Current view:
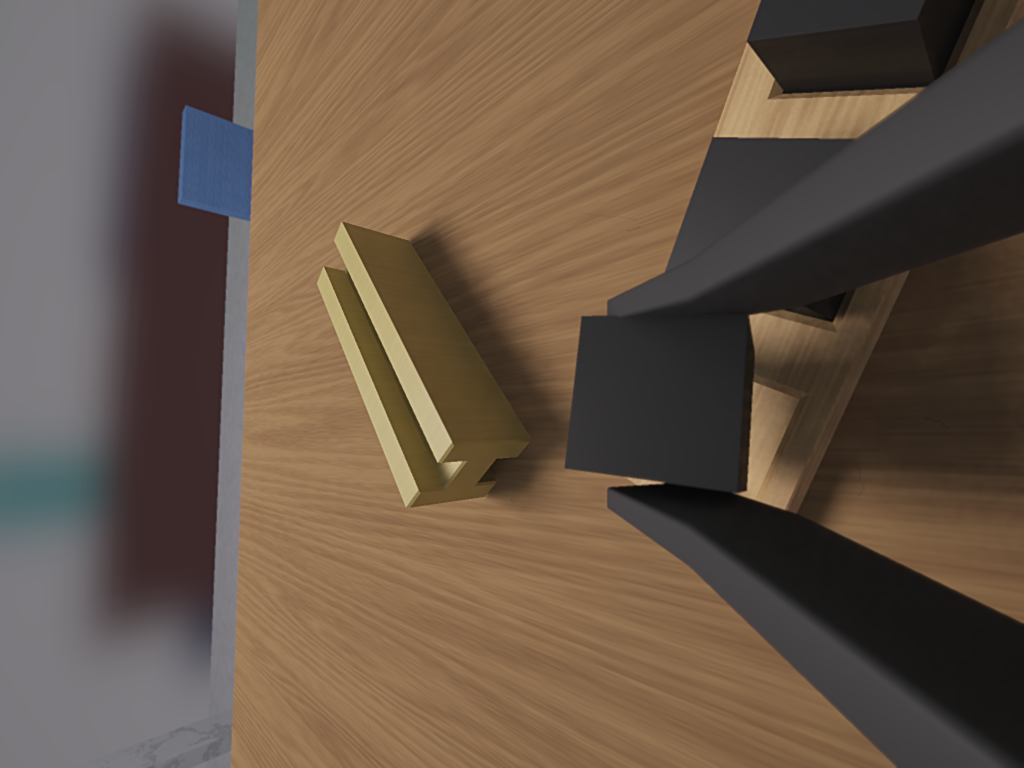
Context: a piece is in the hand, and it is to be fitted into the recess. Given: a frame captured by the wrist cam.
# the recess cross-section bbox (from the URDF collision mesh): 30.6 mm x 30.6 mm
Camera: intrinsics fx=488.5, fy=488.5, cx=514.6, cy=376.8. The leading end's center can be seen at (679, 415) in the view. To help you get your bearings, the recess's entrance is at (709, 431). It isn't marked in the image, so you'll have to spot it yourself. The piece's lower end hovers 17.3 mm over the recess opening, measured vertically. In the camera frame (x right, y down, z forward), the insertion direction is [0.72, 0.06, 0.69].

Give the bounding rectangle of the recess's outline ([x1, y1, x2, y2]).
[640, 355, 796, 517]
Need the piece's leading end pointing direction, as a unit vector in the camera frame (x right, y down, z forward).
[0.46, 0.19, 0.87]
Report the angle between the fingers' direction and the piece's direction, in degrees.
45
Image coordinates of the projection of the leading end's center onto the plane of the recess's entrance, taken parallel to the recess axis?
(712, 415)
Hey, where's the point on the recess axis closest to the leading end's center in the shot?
(676, 433)
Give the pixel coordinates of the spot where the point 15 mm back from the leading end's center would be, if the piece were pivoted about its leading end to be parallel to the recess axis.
(643, 414)
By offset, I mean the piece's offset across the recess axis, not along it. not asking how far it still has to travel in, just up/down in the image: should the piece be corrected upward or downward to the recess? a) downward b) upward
a
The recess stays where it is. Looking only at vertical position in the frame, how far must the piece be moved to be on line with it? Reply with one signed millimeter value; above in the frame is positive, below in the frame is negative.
-4.1 mm
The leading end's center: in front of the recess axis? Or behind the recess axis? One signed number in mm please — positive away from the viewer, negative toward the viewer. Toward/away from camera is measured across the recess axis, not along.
-1.0
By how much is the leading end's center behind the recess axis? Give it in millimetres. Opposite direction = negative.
-1.0
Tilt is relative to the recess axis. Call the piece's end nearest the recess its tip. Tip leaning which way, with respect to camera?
Away from the camera.
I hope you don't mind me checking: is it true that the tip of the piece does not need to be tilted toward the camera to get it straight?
No
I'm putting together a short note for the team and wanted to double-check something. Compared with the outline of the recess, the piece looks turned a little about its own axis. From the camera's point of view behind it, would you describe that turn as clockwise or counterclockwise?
Counterclockwise
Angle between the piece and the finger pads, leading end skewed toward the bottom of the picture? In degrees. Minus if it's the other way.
11
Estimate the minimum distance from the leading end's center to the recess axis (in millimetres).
4.2
